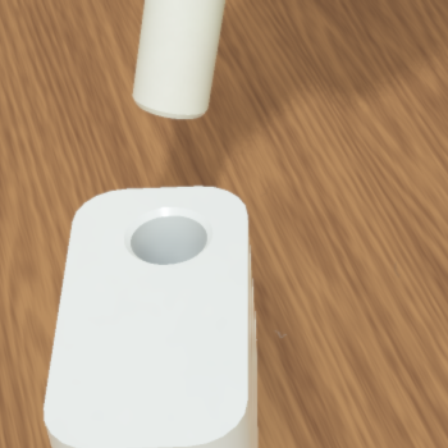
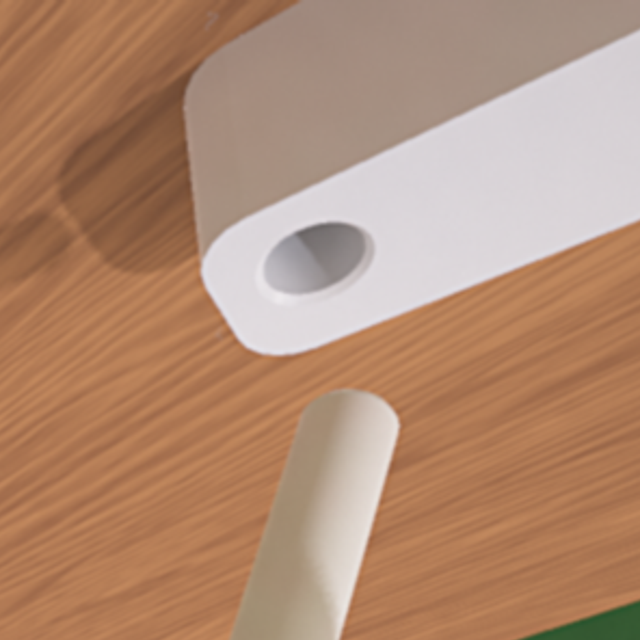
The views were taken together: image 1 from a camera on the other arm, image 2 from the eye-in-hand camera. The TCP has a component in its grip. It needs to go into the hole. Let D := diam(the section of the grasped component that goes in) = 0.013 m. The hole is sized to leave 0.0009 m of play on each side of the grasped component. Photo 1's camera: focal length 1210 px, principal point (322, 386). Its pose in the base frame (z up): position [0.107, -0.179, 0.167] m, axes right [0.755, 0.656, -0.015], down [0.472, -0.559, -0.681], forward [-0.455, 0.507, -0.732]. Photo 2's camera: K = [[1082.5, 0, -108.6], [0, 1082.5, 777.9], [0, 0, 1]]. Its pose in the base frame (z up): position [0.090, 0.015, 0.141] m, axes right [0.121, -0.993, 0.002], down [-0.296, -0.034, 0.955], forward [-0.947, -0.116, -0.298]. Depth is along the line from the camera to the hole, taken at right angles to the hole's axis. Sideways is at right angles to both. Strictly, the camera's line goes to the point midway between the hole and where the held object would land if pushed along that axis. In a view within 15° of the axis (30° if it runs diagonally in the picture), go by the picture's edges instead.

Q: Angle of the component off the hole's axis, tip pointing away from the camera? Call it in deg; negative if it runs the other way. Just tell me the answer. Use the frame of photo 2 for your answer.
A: 11
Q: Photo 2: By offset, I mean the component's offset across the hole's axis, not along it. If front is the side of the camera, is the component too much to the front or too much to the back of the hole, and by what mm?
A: Too much to the front, 4.0 mm.
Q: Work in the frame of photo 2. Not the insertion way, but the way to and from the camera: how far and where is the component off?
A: 4.0 mm too close to the camera
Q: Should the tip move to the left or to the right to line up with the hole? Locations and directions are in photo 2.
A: Left
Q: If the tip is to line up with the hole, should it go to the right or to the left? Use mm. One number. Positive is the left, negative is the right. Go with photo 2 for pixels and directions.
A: 1.7
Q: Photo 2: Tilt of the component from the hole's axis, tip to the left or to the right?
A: Right
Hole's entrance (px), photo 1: (168, 235)
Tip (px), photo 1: (169, 107)
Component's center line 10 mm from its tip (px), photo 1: (178, 49)
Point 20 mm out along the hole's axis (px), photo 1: (156, 149)
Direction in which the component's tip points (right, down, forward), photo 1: [-0.20, 0.85, 0.48]
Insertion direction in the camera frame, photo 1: [0.02, 0.68, 0.73]
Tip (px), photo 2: (350, 419)
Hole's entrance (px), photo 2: (314, 265)
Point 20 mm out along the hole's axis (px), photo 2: (330, 377)
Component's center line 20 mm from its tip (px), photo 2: (314, 537)
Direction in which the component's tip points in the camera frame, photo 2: [0.36, -0.89, 0.29]
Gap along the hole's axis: 30.4 mm
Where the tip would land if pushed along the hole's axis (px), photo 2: (323, 243)
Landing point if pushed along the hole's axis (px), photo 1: (186, 242)
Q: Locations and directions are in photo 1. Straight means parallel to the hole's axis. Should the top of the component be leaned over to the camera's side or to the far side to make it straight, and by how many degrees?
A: To the camera's side, 15 degrees.
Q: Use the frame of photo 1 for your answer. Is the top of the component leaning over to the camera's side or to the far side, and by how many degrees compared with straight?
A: To the far side, 15 degrees.
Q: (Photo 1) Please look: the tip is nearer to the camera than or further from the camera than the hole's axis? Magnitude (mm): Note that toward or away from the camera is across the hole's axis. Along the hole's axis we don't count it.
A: Nearer, 2.8 mm
